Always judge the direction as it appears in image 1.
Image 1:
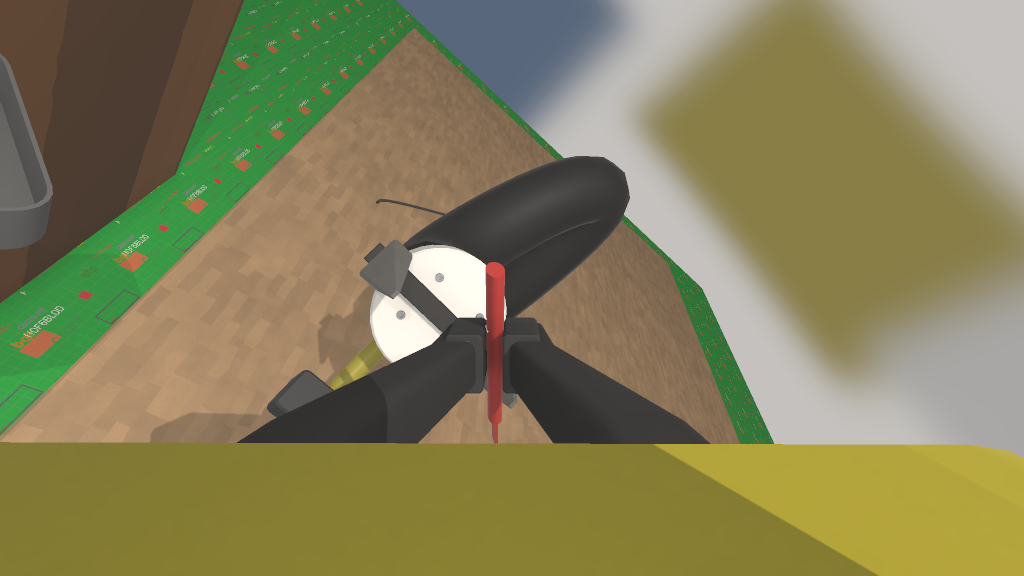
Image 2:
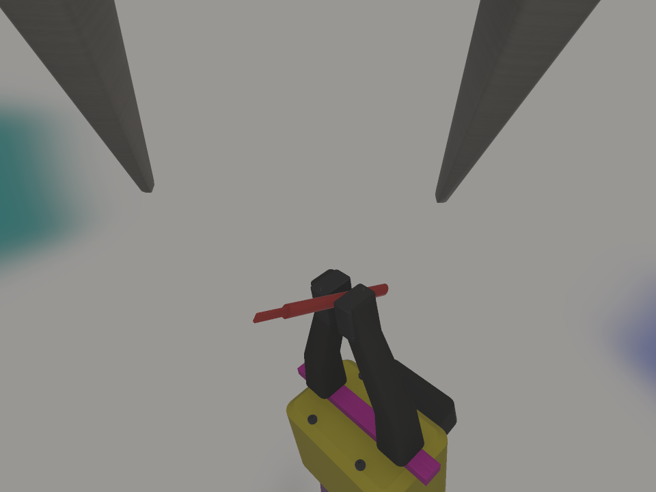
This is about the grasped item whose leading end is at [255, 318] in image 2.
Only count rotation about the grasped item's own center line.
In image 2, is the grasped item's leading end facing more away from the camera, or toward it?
toward

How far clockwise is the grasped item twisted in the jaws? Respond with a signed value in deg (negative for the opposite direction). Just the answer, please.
-16

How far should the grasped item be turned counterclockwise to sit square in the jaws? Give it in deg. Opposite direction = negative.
-16

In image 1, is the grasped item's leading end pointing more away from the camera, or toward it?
away
